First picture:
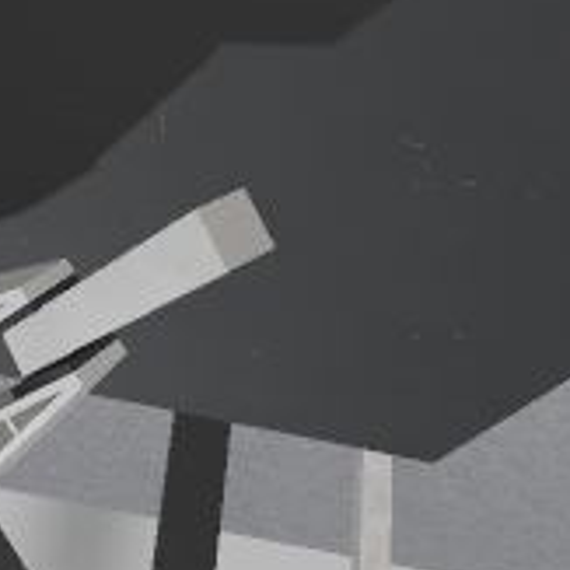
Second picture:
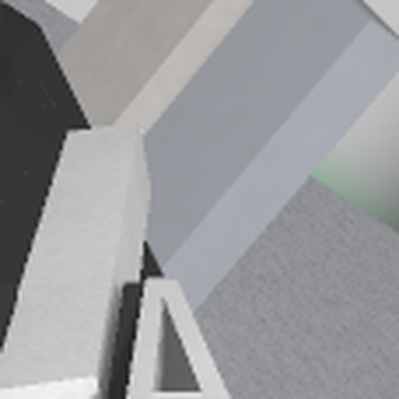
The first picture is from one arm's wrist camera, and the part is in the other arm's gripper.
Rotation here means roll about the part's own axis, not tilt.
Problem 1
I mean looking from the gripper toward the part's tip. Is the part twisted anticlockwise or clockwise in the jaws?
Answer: Anticlockwise

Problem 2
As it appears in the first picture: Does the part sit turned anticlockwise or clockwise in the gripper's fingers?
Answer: Clockwise

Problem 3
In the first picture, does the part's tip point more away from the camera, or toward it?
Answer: Toward
